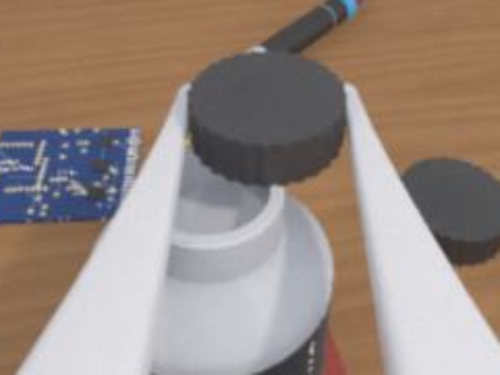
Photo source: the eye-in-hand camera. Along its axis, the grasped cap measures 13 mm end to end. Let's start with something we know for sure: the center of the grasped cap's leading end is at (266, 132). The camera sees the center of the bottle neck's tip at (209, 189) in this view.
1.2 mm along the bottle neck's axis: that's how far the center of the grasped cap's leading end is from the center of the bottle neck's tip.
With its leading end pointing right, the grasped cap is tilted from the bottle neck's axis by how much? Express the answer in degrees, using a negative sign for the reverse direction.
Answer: 1
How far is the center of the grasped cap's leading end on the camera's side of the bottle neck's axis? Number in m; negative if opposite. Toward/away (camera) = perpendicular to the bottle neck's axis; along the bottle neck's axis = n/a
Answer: -0.020
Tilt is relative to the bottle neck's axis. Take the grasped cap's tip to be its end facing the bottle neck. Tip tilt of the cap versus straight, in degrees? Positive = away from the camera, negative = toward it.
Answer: +3°
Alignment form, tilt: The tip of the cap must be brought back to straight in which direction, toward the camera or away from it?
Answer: The tip must be brought back 3° toward the camera.
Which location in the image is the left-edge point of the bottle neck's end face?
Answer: (136, 190)
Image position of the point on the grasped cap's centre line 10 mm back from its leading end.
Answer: (266, 101)
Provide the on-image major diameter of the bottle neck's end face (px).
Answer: 145 px
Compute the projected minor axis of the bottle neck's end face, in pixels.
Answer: 99 px
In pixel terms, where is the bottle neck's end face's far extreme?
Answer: (211, 144)
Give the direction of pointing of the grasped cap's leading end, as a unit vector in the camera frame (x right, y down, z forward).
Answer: [0.00, 0.84, 0.54]
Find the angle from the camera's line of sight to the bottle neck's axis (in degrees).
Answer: 48°
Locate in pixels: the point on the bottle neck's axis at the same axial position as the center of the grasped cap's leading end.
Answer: (208, 185)
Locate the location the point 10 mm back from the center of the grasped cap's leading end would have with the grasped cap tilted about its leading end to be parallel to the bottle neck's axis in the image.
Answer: (267, 100)
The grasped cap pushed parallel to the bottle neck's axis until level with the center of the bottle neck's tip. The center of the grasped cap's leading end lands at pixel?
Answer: (266, 136)
